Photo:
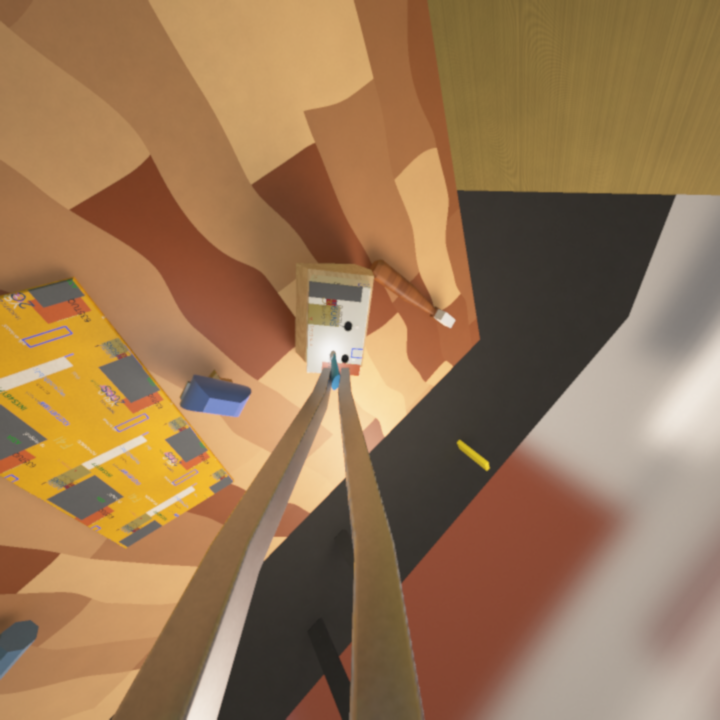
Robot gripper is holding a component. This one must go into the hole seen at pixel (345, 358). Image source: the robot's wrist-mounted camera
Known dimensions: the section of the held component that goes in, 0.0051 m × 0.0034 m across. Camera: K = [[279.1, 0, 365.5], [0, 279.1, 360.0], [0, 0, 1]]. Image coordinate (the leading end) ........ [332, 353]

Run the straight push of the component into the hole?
No. Tilt the component's tail end 6° left, pivoting on its leading end. Turn it 13° counterclockwise, as seen from its tail end. Shift the component 7.5 mm right and 4.9 mm to the far side. Then push it straight in.

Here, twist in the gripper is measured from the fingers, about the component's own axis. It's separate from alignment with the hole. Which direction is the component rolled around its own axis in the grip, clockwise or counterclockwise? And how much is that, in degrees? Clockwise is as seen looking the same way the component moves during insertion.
Unclear from this view: somewhere between 43° clockwise and 11° clockwise. I'd look again from closer, or from another side.

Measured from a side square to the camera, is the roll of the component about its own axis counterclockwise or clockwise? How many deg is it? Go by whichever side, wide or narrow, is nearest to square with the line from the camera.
Can't tell exactly from this view: probably between 42° clockwise and 10° clockwise. I'd look again from closer, or from another side.

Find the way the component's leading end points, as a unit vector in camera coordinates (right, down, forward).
[-0.16, -0.48, 0.86]

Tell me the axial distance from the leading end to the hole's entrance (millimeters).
4.1 mm

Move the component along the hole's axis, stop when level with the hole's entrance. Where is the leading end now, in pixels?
[333, 350]

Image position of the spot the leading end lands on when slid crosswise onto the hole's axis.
[344, 361]

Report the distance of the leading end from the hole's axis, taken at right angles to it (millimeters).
8.9 mm
